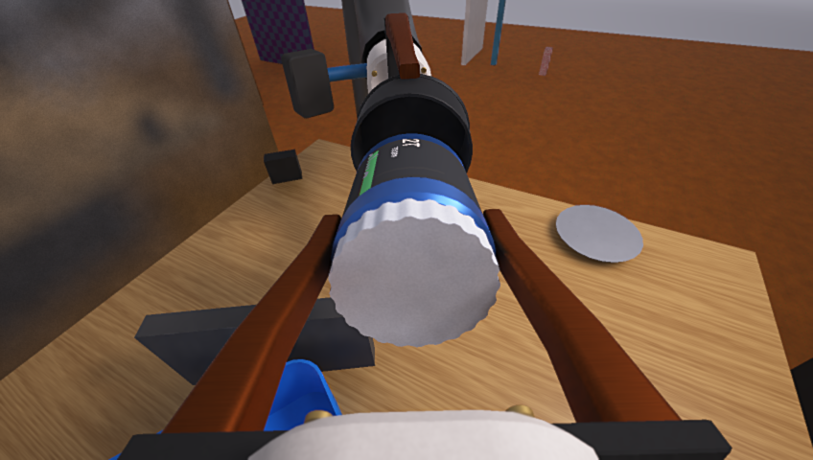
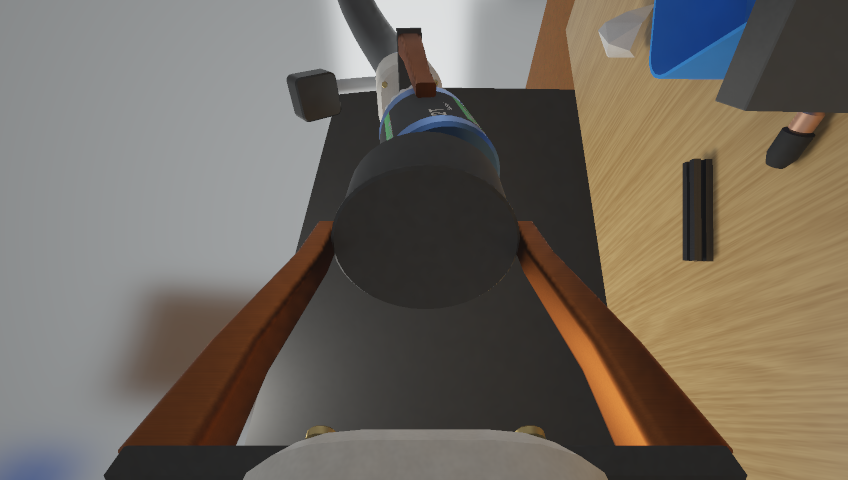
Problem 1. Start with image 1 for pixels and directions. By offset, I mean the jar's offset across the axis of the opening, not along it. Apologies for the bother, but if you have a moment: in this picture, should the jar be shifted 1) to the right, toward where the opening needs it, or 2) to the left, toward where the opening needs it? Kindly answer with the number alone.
2

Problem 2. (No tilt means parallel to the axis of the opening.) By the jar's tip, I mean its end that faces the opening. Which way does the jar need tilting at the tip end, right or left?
Right

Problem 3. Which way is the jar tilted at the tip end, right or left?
Left

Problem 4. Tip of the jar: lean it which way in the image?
Right

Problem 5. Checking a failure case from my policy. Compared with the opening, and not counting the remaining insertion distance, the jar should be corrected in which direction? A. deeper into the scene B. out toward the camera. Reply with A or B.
B

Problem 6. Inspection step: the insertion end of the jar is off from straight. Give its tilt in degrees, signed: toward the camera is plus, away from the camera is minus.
-8°

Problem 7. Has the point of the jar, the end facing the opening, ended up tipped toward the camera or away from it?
Away from it
